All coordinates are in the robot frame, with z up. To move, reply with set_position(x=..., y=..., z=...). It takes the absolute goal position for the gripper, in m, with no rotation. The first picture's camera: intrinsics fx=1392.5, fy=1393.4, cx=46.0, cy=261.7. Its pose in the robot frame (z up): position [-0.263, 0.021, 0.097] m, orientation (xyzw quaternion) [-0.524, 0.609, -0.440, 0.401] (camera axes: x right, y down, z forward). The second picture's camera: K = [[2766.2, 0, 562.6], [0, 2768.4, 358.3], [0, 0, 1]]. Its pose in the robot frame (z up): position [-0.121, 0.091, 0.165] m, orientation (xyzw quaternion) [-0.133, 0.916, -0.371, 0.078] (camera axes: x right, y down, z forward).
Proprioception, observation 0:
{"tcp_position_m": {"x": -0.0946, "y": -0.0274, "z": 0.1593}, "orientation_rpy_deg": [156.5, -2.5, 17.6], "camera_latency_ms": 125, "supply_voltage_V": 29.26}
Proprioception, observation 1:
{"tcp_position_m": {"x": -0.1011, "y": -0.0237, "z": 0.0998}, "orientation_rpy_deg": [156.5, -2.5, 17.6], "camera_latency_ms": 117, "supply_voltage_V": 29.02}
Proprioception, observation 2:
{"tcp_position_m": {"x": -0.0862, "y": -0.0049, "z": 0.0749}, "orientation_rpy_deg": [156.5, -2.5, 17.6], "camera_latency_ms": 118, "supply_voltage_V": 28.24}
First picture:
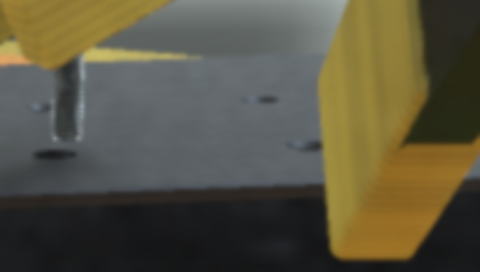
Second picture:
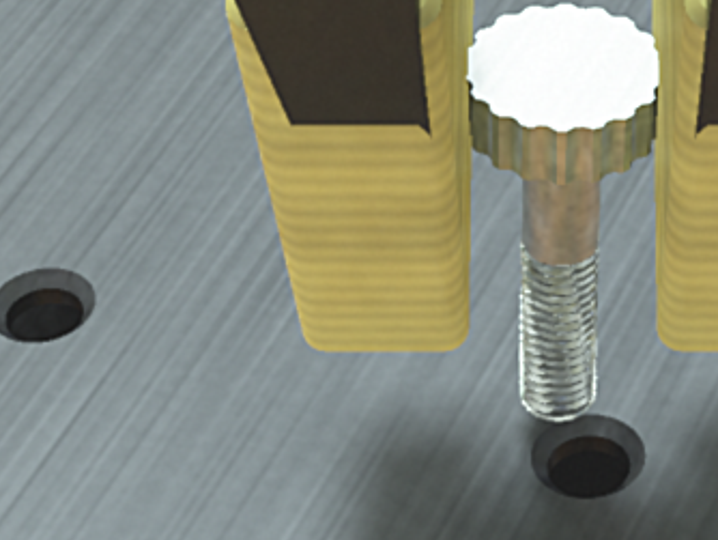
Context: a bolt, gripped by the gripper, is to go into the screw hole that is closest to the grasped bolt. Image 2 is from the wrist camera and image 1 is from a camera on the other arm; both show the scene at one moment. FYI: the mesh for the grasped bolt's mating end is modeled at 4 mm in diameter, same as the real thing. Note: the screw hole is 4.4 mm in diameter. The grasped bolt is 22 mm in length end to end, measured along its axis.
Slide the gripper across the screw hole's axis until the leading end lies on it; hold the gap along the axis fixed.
set_position(x=-0.0885, y=-0.0028, z=0.0749)
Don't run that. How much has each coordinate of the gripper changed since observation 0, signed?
{"x": 0.0084, "y": 0.0225, "z": -0.0844}
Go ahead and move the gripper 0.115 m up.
set_position(x=-0.0862, y=-0.0049, z=0.1899)
